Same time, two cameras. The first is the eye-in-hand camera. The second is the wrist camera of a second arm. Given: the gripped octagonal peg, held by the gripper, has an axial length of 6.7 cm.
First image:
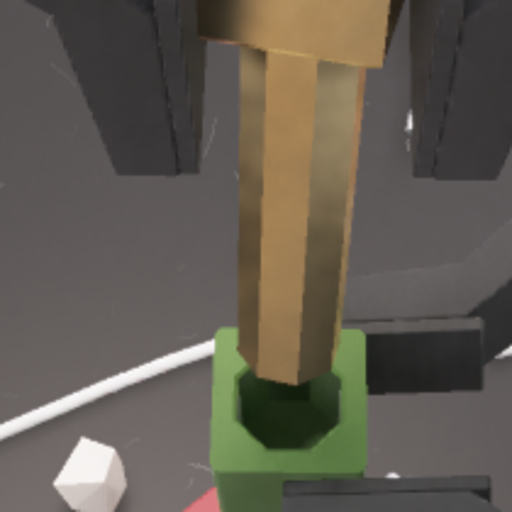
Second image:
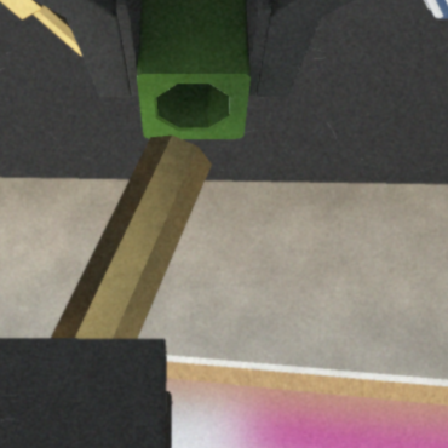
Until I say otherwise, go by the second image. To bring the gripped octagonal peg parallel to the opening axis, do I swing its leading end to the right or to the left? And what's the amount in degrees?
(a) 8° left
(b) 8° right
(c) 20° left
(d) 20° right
c
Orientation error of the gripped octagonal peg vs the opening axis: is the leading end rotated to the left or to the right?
Right
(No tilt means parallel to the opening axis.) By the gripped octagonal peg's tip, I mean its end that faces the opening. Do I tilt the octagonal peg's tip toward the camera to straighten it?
Yes.
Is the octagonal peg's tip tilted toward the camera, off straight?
No.
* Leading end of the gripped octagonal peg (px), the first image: [288, 346]
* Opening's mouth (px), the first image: [289, 398]
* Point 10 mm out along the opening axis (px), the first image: [288, 369]
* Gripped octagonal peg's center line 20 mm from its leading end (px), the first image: [295, 221]
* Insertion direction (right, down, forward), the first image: [0.00, 0.38, 0.93]
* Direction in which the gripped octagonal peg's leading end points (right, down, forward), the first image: [-0.04, 0.67, 0.74]
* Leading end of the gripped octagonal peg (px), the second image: [178, 157]
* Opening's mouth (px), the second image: [193, 108]
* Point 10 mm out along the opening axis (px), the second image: [193, 154]
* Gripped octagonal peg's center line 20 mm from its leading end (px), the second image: [134, 253]
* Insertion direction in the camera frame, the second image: [0.00, -0.87, 0.49]
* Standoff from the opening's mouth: 11 mm
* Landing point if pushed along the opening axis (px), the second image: [179, 108]
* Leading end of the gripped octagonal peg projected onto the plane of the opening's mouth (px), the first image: [289, 378]
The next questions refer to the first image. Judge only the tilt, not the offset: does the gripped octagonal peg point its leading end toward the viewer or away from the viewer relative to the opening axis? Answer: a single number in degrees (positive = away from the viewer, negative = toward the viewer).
-20
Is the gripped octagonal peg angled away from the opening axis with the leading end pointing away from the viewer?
No
